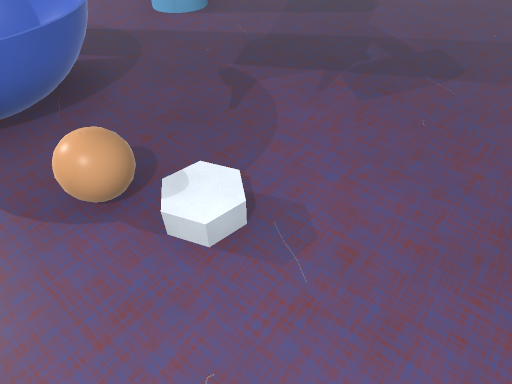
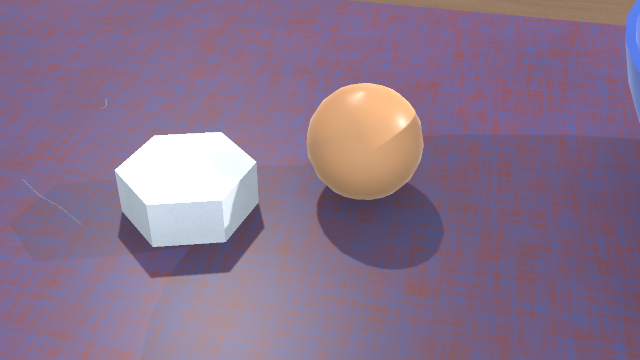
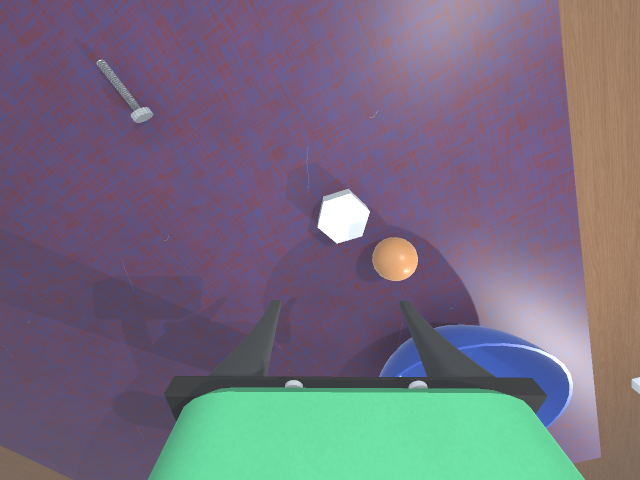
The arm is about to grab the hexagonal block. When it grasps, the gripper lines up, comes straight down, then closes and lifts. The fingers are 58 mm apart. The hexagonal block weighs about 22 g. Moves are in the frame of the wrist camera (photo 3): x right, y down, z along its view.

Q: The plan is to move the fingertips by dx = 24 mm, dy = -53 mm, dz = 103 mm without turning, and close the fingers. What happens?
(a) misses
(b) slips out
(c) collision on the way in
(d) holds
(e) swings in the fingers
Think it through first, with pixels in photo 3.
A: Open fingertips: (324, 216) and (387, 216)
Their height above the table: 3 mm
Way in: a finger hits the hexagonal block at (321, 219).
Answer: c

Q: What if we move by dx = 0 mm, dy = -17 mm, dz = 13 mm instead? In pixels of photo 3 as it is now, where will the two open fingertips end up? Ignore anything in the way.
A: (284, 265) and (391, 265)

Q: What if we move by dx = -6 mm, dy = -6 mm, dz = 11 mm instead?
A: (273, 285) and (382, 286)
